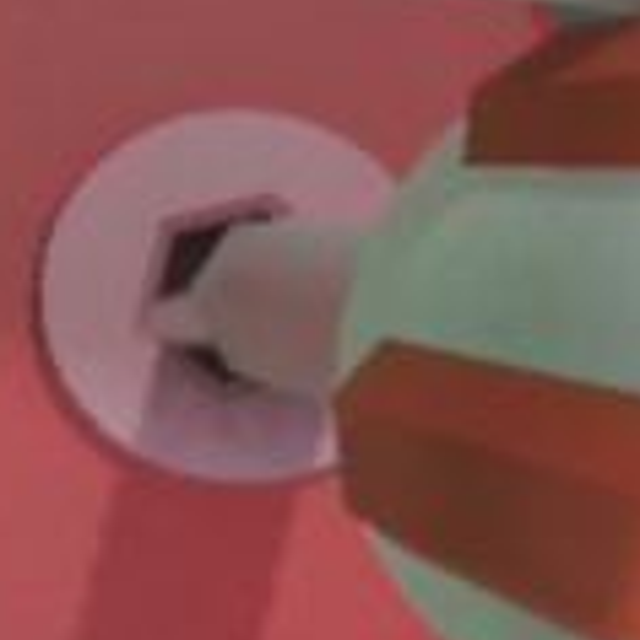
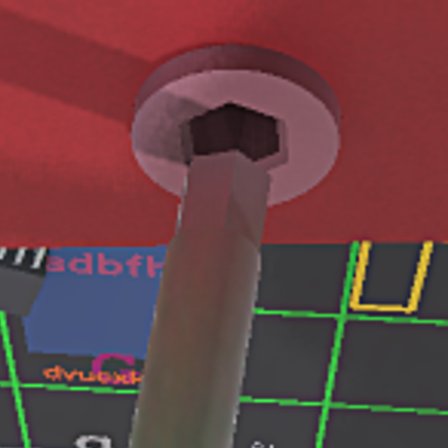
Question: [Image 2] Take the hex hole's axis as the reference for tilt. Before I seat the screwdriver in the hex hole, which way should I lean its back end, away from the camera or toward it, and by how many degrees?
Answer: Away from the camera, by 4 degrees.
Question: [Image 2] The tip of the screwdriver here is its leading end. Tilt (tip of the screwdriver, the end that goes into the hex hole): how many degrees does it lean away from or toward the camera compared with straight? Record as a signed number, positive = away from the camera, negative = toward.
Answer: 4°
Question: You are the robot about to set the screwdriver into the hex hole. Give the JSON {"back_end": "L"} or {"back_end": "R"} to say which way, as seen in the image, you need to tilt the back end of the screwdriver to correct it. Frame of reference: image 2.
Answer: {"back_end": "R"}
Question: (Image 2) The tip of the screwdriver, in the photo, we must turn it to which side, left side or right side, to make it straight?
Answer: left
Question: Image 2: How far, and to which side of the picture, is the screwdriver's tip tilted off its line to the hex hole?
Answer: 3° to the right
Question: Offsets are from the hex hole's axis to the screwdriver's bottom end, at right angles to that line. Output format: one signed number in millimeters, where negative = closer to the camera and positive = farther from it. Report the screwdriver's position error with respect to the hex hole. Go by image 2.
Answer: 0.7
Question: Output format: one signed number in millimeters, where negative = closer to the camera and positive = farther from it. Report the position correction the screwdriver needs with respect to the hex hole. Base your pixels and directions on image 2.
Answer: -0.7
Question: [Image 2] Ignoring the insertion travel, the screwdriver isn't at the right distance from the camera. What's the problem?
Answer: It's too far from the camera.
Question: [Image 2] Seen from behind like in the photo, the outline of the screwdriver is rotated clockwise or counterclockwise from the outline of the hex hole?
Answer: clockwise
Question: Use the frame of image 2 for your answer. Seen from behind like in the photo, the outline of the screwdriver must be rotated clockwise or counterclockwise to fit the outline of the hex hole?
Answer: counterclockwise
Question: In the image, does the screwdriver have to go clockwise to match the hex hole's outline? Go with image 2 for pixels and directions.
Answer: No.
